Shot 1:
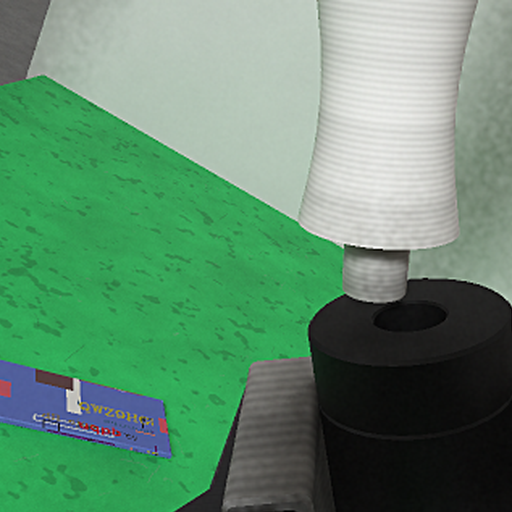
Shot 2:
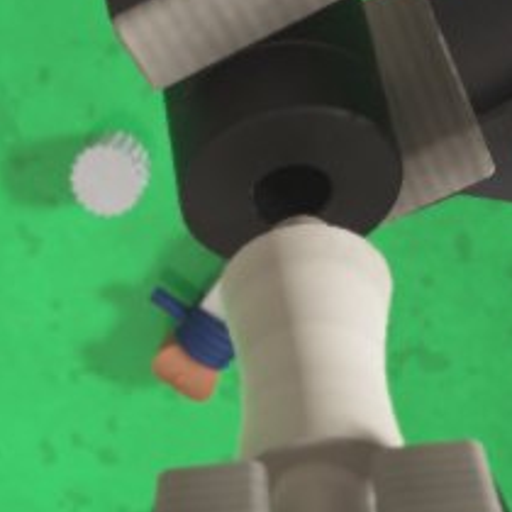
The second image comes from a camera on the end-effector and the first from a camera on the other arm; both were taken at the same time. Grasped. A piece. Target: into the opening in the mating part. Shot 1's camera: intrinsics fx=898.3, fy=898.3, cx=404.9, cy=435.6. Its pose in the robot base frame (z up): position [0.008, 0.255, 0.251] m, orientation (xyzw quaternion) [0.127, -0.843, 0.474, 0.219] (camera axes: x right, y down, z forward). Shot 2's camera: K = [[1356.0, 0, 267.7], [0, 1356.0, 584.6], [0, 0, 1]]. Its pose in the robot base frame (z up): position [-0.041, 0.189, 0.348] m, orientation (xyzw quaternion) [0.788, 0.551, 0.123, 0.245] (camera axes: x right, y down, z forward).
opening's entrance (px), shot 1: [410, 315]
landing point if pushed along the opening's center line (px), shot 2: [296, 221]
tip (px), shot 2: [300, 242]
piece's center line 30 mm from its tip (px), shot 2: [321, 482]
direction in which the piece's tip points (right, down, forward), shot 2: [-0.04, -0.82, 0.57]
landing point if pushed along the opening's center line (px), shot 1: [376, 315]
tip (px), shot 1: [373, 291]
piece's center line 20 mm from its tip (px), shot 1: [389, 86]
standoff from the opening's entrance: 2.7 mm
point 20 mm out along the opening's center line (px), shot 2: [326, 367]
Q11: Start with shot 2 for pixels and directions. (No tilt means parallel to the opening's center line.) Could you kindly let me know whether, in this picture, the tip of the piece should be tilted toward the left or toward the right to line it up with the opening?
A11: The tip should be tilted toward the left.
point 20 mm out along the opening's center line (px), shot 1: [391, 116]
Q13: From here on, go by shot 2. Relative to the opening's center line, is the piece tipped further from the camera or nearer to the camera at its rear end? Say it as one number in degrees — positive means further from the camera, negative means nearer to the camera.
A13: -9
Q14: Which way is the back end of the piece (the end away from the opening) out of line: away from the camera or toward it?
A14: Toward it
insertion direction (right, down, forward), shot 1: [0.09, 0.85, 0.52]
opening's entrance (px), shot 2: [292, 195]
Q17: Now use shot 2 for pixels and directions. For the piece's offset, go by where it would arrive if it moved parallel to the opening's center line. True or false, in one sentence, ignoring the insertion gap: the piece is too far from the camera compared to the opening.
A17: True, it is too far from the camera.
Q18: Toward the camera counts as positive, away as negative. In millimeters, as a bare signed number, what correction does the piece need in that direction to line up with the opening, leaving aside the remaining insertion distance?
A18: 3.6
